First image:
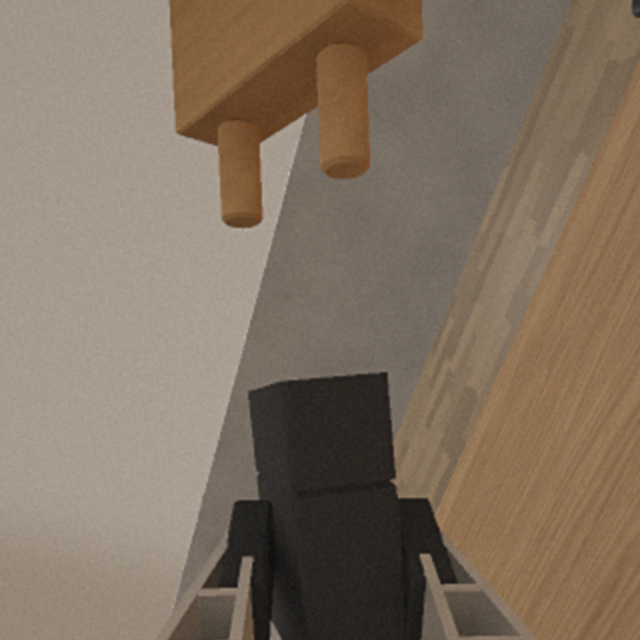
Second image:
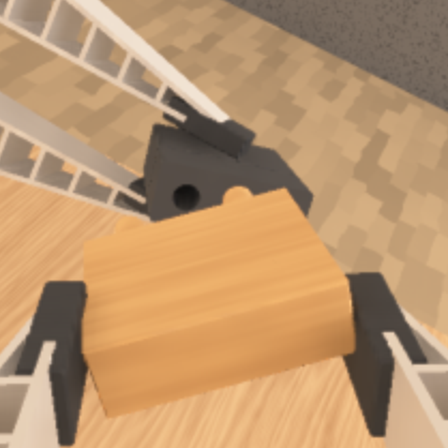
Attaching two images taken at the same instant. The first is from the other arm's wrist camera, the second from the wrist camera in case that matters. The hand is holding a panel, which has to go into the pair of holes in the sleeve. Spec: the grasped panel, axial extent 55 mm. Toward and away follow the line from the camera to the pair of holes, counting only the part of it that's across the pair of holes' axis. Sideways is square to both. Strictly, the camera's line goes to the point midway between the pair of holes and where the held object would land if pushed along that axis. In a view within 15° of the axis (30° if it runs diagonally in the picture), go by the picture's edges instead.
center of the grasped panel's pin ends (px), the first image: [289, 199]
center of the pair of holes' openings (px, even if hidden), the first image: [307, 383]
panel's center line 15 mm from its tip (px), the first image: [284, 96]
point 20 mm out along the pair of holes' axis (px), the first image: [296, 268]
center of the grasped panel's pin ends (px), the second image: [183, 213]
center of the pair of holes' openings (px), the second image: [231, 206]
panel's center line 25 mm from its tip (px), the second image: [198, 264]
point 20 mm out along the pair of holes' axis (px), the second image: [244, 232]
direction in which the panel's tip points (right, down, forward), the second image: [-0.13, -0.44, 0.89]
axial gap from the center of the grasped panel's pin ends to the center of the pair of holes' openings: 27 mm
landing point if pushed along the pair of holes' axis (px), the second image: [174, 181]
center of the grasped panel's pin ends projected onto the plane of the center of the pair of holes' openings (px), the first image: [306, 379]
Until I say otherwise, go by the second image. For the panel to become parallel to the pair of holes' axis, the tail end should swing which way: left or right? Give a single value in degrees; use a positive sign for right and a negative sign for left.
0
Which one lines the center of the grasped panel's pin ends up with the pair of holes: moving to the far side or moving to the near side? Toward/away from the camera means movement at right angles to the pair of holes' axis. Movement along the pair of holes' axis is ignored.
far side
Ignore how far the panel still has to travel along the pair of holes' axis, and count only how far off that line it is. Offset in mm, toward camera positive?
12 mm
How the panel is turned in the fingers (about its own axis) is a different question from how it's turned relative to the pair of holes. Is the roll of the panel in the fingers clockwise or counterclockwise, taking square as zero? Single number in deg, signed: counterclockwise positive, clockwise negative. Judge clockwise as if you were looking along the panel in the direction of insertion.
+12
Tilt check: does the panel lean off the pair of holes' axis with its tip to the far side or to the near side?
near side
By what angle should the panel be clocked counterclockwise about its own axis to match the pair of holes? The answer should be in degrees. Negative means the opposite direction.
-27
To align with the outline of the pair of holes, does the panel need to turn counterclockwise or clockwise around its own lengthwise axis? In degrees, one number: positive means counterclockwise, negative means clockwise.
-27
